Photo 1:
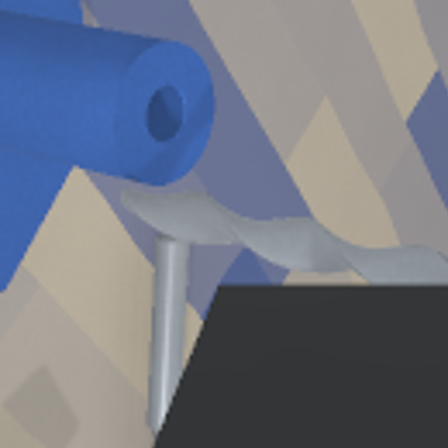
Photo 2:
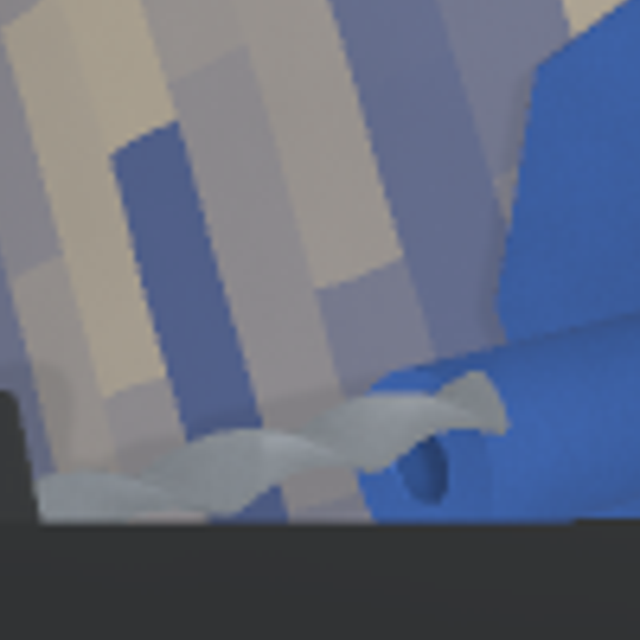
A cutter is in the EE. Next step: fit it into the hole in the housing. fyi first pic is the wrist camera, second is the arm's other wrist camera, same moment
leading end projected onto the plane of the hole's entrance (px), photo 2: [490, 401]
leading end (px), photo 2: [488, 402]
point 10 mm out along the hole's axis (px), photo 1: [243, 130]
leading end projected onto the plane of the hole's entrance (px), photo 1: [134, 201]

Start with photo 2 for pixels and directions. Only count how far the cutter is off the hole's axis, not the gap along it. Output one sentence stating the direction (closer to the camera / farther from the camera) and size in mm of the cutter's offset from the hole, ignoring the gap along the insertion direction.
The cutter is 9 mm closer to the camera.

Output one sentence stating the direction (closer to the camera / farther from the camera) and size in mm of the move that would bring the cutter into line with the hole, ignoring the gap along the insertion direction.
Move it 9 mm farther from the camera.
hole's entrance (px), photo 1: [166, 114]
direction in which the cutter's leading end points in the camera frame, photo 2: [0.86, -0.21, 0.46]
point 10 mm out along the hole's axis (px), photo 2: [323, 495]

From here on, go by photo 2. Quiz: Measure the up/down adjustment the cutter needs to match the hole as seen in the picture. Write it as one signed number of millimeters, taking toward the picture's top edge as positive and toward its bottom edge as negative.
-3 mm
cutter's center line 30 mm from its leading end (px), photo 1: [382, 264]
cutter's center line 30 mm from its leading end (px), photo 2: [161, 490]
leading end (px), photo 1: [136, 202]
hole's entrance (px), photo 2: [420, 467]
